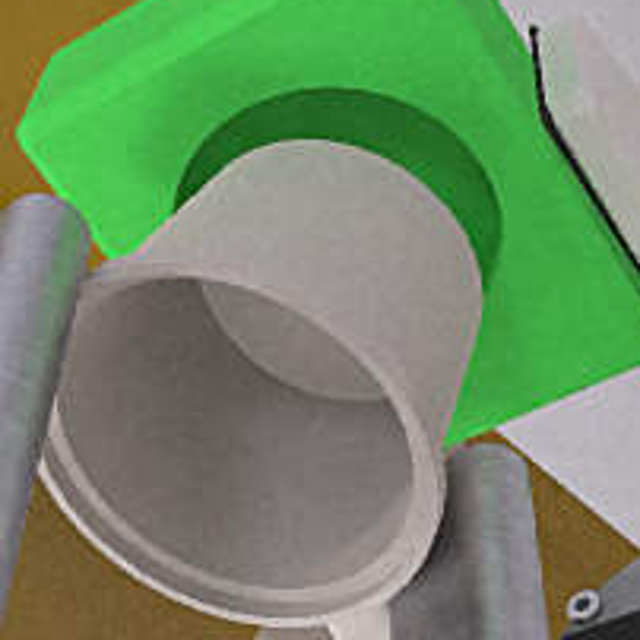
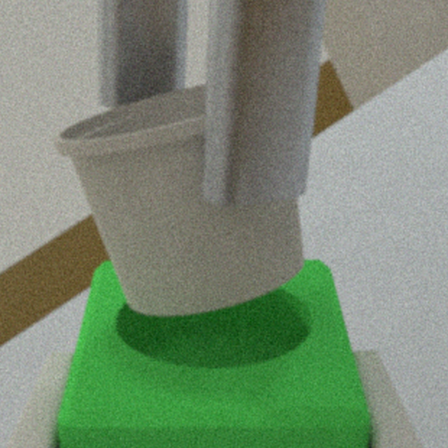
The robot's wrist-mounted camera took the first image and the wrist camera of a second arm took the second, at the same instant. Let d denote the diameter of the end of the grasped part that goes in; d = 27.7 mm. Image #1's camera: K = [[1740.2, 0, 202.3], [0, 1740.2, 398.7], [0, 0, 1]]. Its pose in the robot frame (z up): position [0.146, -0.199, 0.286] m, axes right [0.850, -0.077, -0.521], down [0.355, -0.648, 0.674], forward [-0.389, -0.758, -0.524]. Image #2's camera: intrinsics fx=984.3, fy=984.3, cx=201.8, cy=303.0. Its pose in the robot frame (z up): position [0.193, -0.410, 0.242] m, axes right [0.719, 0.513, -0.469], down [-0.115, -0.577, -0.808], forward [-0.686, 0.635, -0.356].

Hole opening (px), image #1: (335, 237)
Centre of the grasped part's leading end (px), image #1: (332, 277)
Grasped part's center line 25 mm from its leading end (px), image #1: (228, 442)
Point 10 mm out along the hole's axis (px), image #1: (326, 296)
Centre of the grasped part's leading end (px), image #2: (215, 278)
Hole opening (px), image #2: (214, 318)
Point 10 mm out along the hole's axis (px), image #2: (213, 260)
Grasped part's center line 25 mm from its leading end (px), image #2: (175, 119)
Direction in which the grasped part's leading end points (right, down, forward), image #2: [0.23, 0.92, 0.32]
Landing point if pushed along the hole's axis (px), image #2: (215, 318)
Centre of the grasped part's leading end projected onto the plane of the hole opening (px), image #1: (338, 237)
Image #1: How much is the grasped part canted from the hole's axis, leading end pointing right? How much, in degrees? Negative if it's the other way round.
15
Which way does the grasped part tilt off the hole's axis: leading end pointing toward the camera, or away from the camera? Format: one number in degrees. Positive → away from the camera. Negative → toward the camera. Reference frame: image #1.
-3
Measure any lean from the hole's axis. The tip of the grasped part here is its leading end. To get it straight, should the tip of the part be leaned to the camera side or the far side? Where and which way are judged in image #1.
Lean it 3° to the far side.
